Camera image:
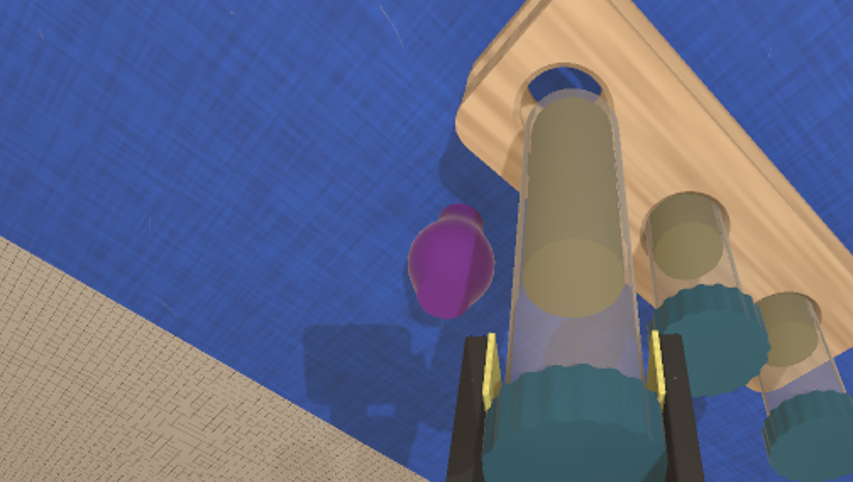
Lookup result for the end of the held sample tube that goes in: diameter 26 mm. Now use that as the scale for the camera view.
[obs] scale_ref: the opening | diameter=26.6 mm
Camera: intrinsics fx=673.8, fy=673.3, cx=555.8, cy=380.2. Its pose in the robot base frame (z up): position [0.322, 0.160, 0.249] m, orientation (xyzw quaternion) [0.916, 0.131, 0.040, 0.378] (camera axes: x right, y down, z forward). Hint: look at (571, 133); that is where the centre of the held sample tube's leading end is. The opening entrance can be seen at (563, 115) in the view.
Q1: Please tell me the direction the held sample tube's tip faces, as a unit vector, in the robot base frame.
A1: [-0.04, 0.07, -1.00]
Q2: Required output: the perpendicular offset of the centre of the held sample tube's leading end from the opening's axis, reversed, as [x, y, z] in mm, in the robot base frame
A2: [-1.6, -3.7, 0.0]
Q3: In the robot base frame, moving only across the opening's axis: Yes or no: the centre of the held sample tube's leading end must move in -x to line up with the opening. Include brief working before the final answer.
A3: Move right ≈ -2.5 mm, along [0.97, 0.25, 0.00]
Move away from the camera ≈ 3.1 mm, along [0.25, -0.97, 0.00]
x: -2.5 × 0.97 + 3.1 × 0.25 = -1.6 mm
Final answer: yes
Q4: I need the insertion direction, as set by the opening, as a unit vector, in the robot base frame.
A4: [0.00, 0.00, -1.00]
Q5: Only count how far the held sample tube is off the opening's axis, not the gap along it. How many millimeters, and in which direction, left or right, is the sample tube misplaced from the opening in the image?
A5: 2.5 mm, right
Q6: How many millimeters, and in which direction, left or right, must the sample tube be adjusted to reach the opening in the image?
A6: 2.5 mm, left
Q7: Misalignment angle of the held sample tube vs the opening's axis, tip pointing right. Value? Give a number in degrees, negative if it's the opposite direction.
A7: -1
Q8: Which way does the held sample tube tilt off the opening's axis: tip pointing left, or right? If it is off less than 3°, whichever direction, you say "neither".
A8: neither
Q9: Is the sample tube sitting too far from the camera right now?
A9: No
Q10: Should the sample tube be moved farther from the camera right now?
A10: Yes
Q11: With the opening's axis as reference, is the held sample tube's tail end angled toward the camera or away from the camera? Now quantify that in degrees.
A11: 4° away
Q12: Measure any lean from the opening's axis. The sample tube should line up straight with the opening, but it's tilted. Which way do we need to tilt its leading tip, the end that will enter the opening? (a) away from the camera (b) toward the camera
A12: a
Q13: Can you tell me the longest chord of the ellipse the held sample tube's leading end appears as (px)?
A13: 85
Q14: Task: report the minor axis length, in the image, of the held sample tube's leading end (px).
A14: 79
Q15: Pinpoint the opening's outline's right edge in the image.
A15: (608, 116)
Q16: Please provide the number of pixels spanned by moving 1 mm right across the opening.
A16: 3.4
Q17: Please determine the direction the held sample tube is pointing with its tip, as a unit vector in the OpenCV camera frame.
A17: [0.01, -0.76, 0.66]
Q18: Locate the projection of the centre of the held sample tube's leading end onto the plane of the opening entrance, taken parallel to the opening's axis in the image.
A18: (572, 105)
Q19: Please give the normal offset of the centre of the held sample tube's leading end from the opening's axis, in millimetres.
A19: 4.0
